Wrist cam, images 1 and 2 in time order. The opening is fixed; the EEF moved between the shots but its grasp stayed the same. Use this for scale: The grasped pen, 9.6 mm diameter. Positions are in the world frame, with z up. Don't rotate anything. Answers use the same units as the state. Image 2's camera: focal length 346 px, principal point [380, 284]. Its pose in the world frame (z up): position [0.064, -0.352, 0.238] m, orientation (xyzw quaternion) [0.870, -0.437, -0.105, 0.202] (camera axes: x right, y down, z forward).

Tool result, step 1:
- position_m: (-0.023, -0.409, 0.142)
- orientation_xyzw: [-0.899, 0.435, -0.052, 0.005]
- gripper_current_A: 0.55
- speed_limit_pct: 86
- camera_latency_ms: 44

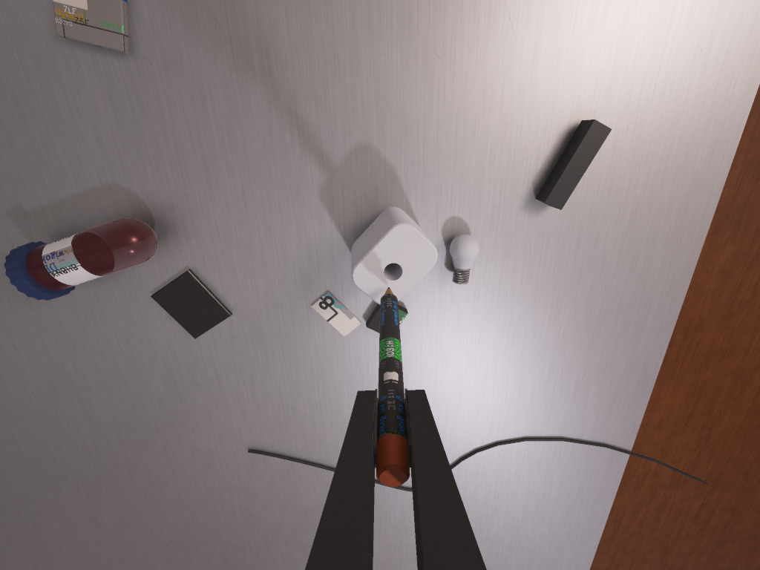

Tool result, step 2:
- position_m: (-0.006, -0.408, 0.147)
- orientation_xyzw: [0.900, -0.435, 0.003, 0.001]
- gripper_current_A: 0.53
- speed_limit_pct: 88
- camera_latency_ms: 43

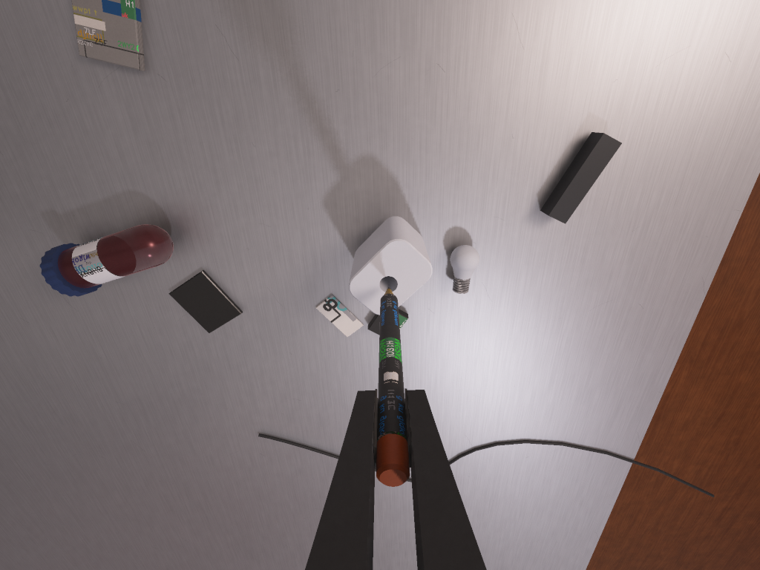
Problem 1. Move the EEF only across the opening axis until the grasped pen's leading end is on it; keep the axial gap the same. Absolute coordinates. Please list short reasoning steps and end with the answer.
Now at (-0.006, -0.408, 0.147)
Move by (-0.001, 0.000, 0.000)
x: -0.006 - 0.001 = -0.007
y: -0.408 + 0.000 = -0.408
z: 0.147 + 0.000 = 0.147
Answer: (-0.007, -0.408, 0.147)
